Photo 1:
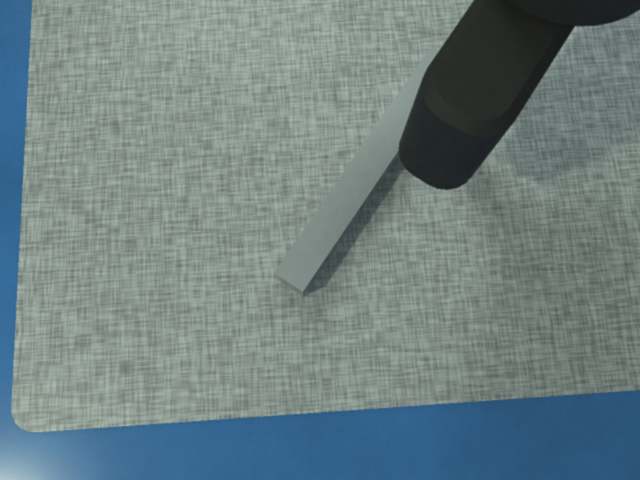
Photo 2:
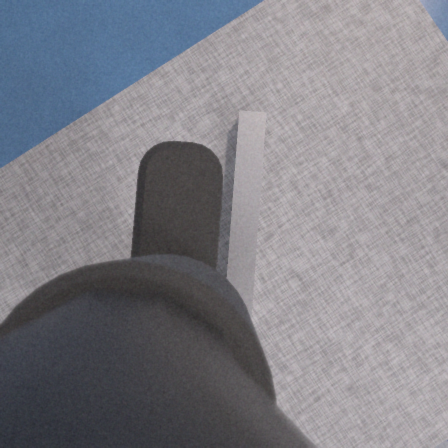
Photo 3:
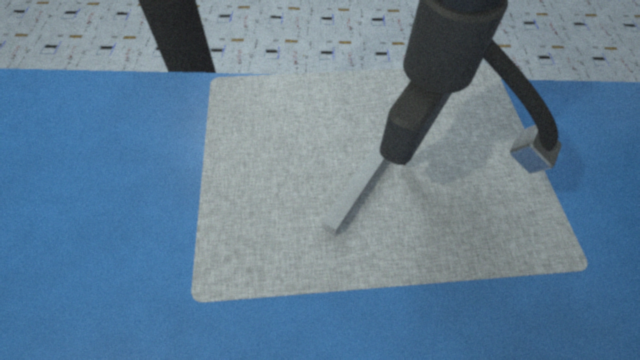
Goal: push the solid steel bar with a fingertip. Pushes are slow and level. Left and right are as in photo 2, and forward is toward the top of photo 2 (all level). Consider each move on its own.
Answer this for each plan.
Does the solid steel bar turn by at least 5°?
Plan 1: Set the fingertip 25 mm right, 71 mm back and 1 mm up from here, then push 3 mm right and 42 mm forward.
No
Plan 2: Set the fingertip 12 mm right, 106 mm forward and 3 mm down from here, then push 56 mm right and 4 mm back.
Yes
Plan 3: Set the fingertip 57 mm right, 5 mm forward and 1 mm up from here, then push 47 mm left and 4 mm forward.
Yes
